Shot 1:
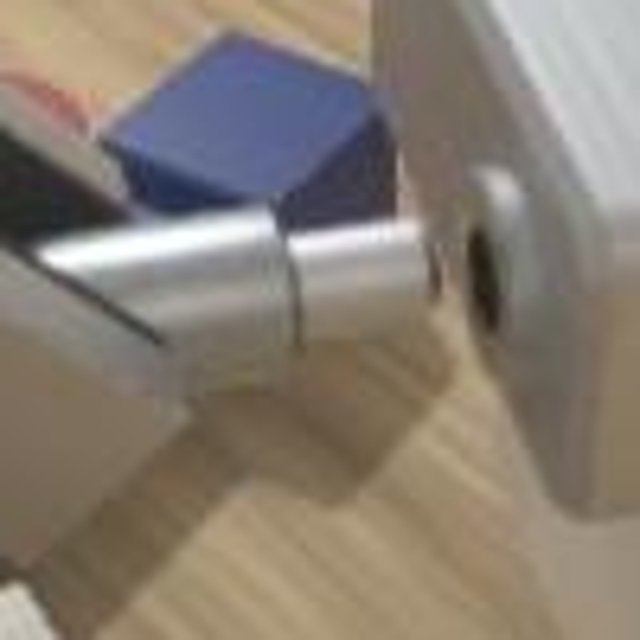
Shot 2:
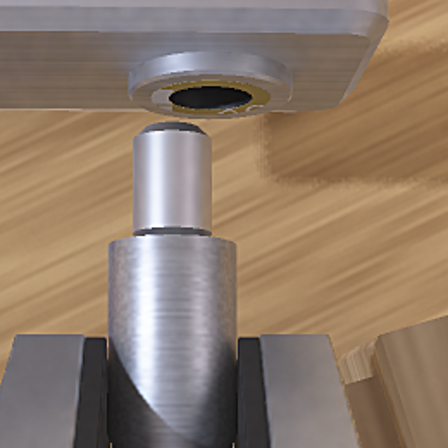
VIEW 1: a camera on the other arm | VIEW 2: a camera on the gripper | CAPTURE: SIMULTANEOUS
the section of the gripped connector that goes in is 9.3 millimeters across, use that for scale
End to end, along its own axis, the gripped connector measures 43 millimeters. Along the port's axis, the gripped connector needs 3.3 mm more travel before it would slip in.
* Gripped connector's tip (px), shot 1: [431, 267]
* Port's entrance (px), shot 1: [483, 280]
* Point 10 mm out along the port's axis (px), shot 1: [370, 297]
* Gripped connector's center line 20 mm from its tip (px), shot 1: [207, 302]
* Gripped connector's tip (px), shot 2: [172, 128]
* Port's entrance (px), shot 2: [210, 98]
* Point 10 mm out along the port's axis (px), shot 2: [210, 181]
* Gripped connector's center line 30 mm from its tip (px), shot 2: [172, 382]
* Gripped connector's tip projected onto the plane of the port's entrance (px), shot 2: [172, 101]
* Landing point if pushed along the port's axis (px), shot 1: [468, 262]
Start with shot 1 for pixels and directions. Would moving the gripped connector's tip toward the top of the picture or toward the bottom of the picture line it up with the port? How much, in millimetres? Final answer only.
Down, 1.8 mm
